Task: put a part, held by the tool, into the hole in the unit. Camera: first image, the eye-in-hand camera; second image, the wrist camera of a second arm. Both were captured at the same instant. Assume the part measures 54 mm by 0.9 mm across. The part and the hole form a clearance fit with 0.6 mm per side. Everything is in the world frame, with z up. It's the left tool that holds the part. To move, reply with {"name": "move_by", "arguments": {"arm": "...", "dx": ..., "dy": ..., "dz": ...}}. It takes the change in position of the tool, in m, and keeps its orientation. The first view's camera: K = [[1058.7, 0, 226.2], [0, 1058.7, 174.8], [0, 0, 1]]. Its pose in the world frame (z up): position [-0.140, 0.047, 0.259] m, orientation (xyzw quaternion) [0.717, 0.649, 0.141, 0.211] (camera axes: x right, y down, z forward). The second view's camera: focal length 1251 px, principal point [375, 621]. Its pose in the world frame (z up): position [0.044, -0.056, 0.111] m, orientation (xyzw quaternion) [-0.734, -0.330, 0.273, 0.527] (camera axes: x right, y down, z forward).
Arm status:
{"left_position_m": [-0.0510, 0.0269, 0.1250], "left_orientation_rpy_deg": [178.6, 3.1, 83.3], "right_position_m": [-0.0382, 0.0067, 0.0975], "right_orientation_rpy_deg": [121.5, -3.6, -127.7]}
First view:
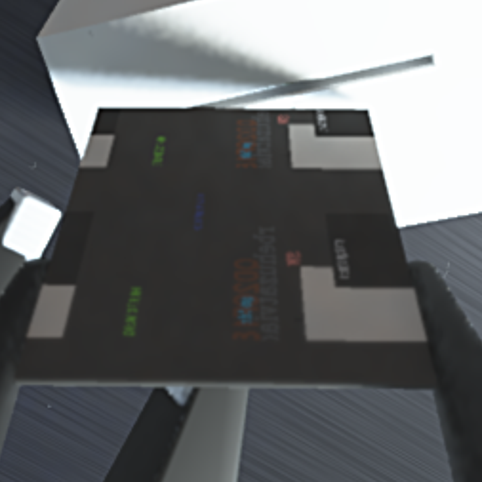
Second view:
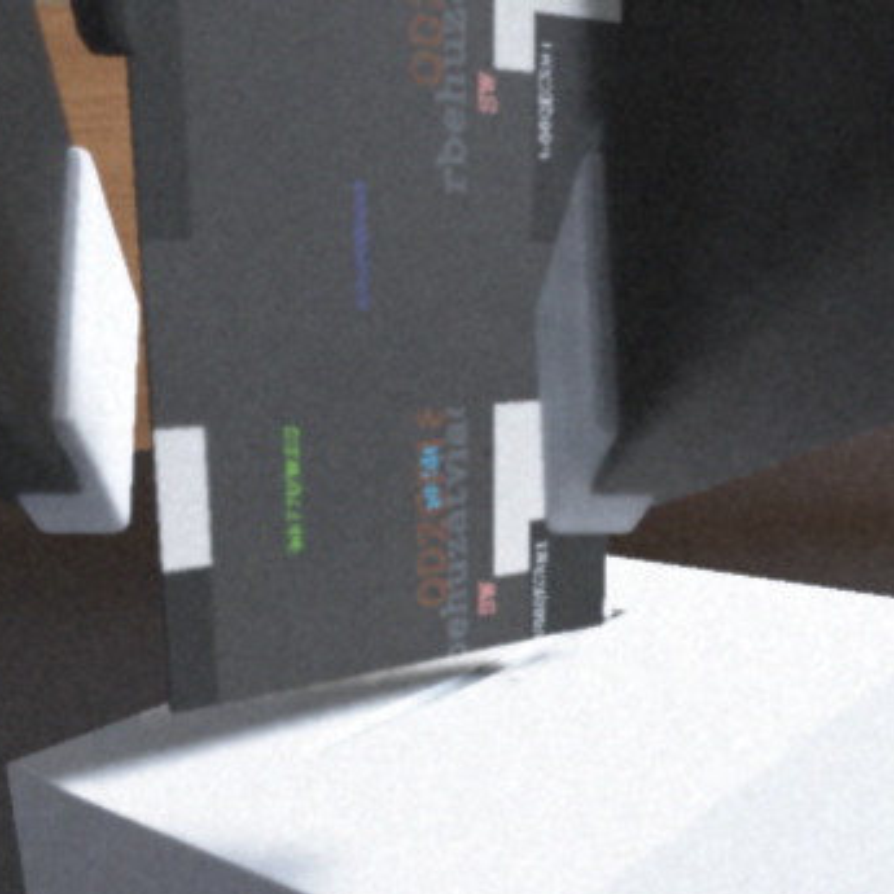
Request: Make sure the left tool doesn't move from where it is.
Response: {"name": "move_by", "arguments": {"arm": "left", "dx": 0.0000, "dy": 0.0000, "dz": 0.0000}}

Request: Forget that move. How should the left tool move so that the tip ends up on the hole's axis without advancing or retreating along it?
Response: {"name": "move_by", "arguments": {"arm": "left", "dx": -0.0014, "dy": 0.0124, "dz": 0.0000}}
